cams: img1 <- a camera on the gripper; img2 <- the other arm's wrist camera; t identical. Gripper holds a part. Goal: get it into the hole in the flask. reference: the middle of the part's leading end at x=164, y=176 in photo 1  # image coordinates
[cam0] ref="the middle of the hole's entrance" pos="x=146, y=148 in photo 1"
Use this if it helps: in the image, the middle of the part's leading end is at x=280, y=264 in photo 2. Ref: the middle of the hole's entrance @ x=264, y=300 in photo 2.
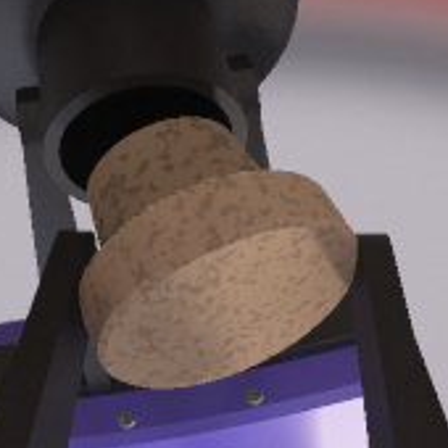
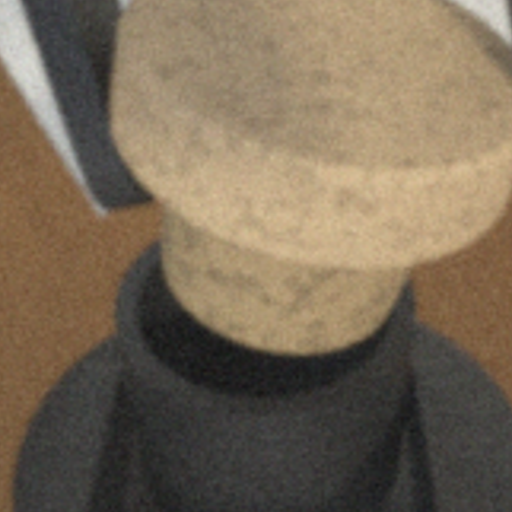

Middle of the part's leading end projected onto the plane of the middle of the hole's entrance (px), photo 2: x=281, y=303
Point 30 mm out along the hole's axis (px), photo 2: x=256, y=102
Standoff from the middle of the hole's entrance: 7 mm
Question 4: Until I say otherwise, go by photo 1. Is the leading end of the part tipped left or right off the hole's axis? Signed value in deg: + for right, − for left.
-12
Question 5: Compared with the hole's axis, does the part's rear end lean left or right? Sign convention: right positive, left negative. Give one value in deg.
12
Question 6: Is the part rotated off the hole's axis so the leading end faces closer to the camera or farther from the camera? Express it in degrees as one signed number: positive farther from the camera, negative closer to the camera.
-1
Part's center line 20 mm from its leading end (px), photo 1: x=207, y=261
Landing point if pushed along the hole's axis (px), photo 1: x=158, y=148
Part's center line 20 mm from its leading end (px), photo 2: x=313, y=132
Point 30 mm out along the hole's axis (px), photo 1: x=174, y=284
